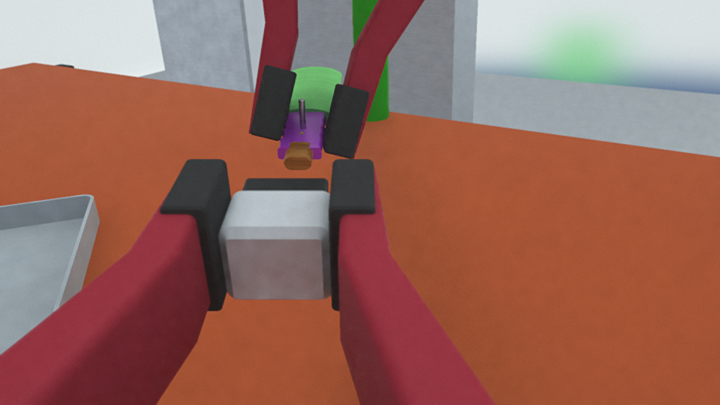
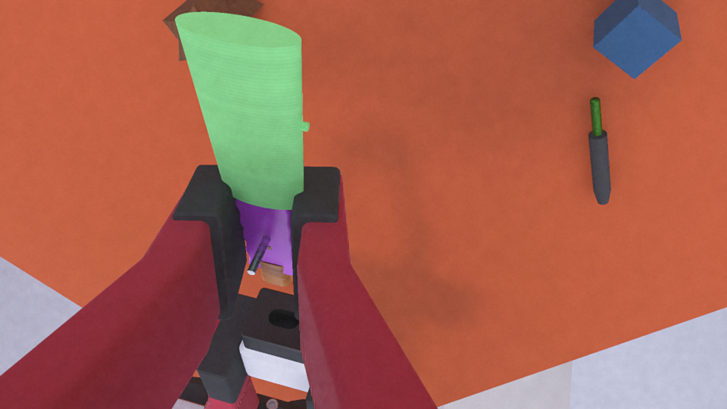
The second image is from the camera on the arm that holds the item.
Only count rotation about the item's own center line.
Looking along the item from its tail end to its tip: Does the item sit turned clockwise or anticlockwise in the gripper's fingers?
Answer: Clockwise

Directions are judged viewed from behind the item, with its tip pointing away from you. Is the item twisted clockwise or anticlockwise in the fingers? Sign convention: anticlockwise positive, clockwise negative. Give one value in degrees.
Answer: -15

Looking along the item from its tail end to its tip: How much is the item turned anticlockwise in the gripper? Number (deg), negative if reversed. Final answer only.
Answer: -15
